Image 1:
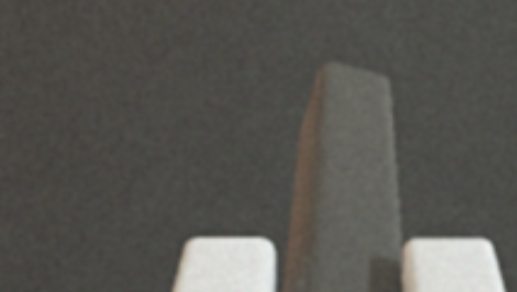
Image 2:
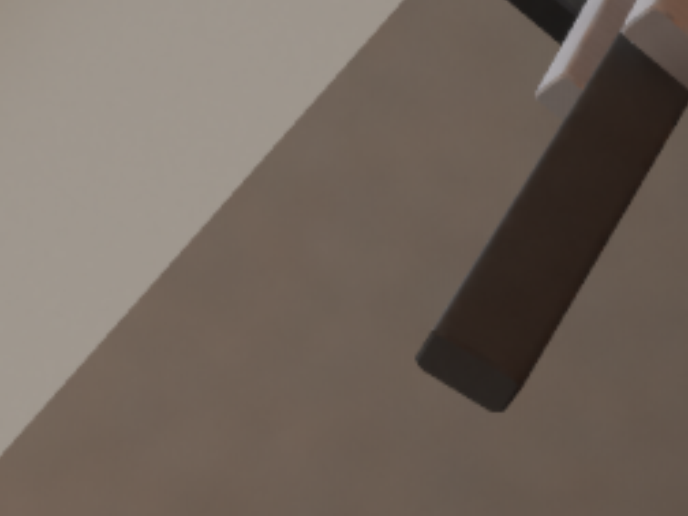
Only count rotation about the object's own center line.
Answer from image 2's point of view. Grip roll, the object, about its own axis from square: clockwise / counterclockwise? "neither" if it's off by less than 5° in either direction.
Counterclockwise
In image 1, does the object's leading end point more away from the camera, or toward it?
Away
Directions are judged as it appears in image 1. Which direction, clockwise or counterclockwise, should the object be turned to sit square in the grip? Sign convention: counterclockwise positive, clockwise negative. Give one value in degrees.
16
